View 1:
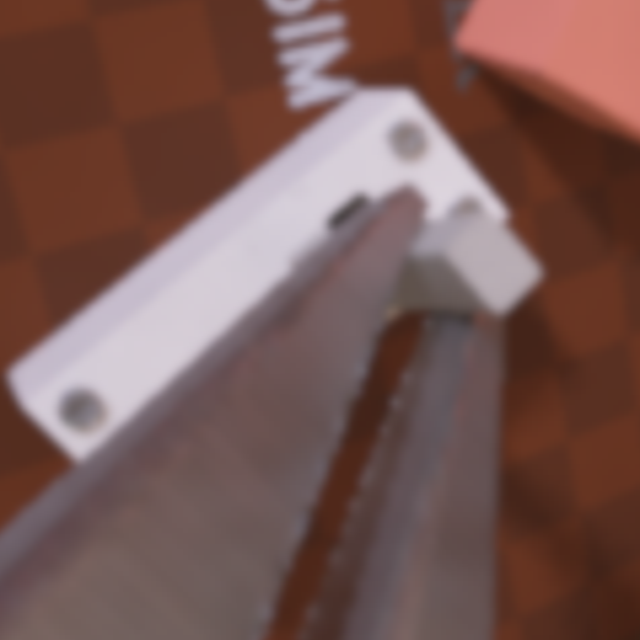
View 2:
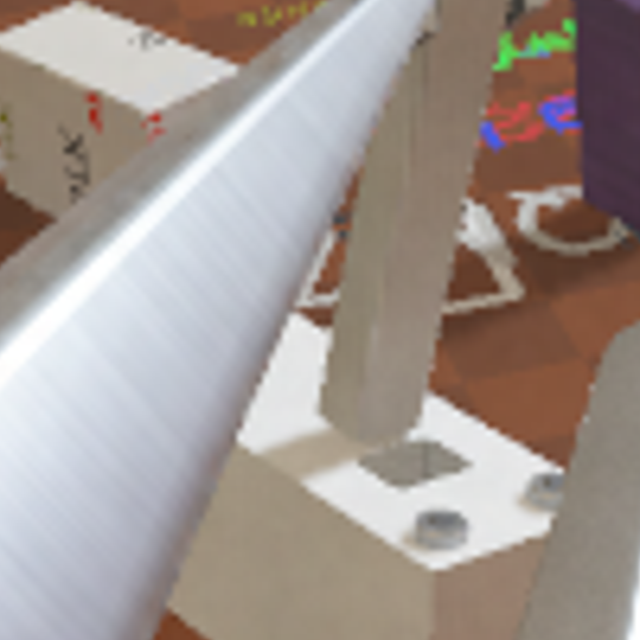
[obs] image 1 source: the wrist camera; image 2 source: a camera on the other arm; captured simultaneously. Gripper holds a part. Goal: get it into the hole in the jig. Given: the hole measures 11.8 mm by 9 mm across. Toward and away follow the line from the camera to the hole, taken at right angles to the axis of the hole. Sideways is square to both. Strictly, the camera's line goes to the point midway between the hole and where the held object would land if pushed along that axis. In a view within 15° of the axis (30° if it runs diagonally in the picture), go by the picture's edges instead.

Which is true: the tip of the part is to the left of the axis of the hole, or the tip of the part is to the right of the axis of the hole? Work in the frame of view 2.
left

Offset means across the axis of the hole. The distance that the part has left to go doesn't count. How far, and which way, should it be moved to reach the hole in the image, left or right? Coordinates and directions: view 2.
6 mm right

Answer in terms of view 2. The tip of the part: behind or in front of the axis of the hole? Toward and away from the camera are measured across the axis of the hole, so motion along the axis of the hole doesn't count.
behind
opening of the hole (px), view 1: (364, 231)
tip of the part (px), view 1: (325, 268)
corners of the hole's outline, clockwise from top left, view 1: (320, 222), (362, 187), (407, 240), (366, 275)
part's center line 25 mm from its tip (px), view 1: (370, 266)
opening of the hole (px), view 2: (414, 463)
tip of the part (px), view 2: (367, 419)
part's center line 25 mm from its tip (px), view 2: (406, 223)
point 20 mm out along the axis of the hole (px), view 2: (425, 302)
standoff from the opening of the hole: 2 mm
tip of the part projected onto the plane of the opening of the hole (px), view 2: (367, 433)
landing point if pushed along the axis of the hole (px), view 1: (322, 267)
